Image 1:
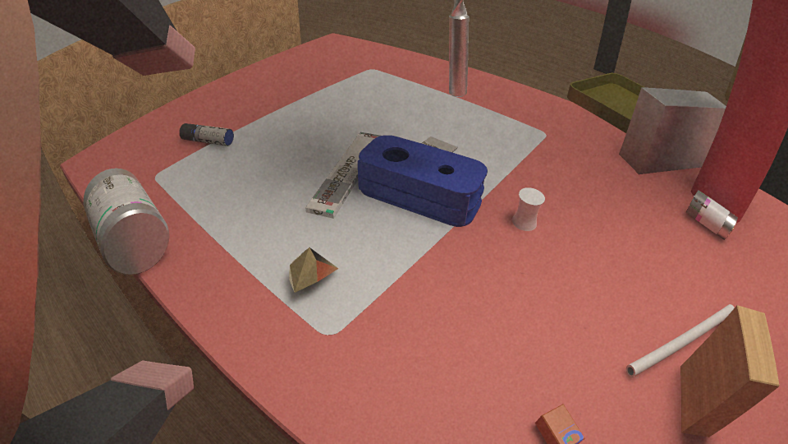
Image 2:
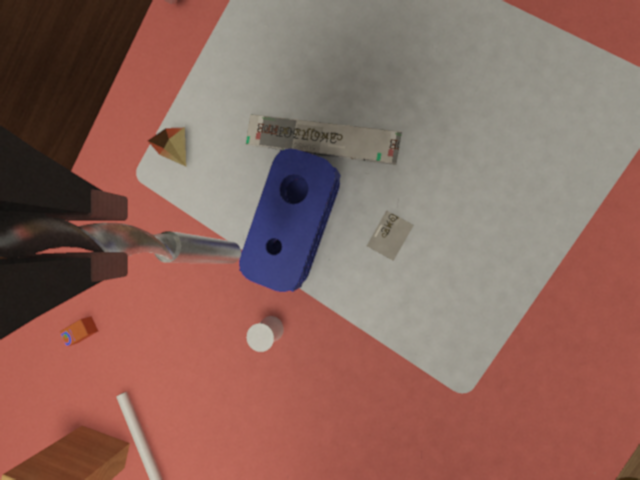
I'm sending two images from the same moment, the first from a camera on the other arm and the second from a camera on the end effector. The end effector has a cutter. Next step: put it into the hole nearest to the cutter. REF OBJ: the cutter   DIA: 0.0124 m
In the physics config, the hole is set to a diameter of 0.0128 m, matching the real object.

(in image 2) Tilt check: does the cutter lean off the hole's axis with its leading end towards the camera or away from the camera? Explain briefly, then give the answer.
Leading end at (231, 252)
50 mm back along its center line: (175, 247)
If it were straight, that would be at (179, 256)
The difference has a component of 4.1 px away from the camera
At about 2.28 px/mm, that's 4.1 / 2.28 = 1.8 mm
Its tail end leans asin(1.8 / 50) = 2° that way, so its leading end points towards the camera
Answer: towards

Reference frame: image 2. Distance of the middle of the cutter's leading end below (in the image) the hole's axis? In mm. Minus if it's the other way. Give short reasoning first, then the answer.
Leading end at (231, 252), hole at (273, 246)
Gap along the axis ≈ 66.4 mm
Pushed straight in, it lands at (269, 250)
Its miss has a component of 3.0 px down in the image
Scale that way ≈ 1.38 px/mm
Offset = 3.0 / 1.38 = 2.2 mm
Answer: 2.2

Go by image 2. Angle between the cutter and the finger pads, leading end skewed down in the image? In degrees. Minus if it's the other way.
4

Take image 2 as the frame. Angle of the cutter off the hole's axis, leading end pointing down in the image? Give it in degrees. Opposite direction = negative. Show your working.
Leading end at (231, 252)
50 mm back along its center line: (175, 247)
If it were straight, that would be at (179, 256)
The difference has a component of 9.3 px up in the image
At about 2.48 px/mm, that's 9.3 / 2.48 = 3.8 mm
Its tail end leans asin(3.8 / 50) = 4° that way, so its leading end points down in the image
Answer: 4

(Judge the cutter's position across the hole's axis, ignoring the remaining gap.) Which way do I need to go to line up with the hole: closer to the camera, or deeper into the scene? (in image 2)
Closer to the camera.
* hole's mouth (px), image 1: (446, 169)
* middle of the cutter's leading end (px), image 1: (457, 93)
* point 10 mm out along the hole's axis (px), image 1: (447, 159)
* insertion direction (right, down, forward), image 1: [-0.01, 0.73, 0.68]
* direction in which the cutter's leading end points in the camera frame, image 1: [0.06, 0.71, 0.70]
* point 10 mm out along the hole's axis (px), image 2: (269, 246)
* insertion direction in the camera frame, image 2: [0.16, 0.00, 0.99]
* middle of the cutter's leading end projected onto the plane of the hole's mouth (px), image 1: (449, 172)

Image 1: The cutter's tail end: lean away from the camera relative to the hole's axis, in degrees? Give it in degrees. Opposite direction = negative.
-2
